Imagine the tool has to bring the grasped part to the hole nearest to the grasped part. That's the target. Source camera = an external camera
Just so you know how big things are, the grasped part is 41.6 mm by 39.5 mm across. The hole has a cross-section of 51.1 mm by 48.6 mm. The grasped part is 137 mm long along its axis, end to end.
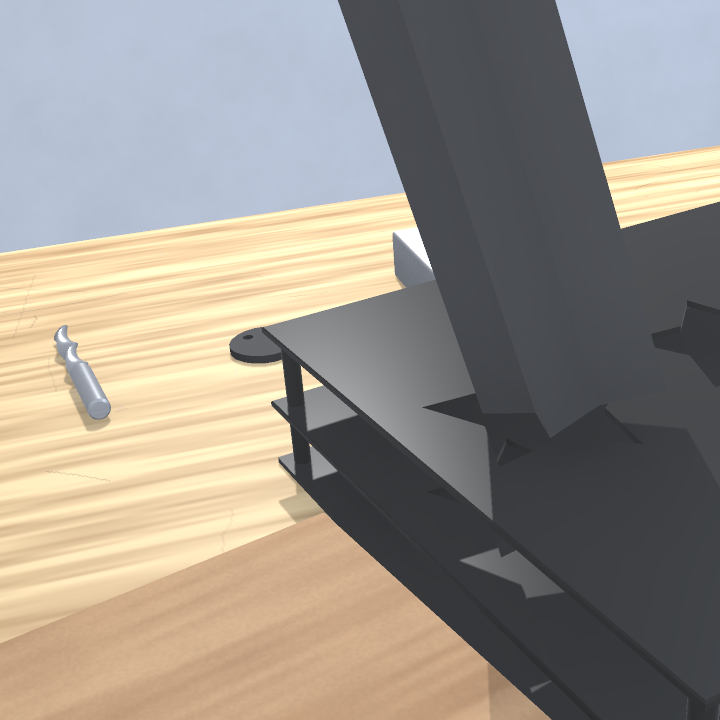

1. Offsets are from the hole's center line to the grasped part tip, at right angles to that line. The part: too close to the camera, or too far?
Too close

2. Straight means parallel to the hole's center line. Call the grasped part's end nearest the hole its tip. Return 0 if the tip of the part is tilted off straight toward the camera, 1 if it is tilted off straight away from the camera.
0

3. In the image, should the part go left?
Yes

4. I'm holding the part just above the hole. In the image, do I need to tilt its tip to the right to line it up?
No
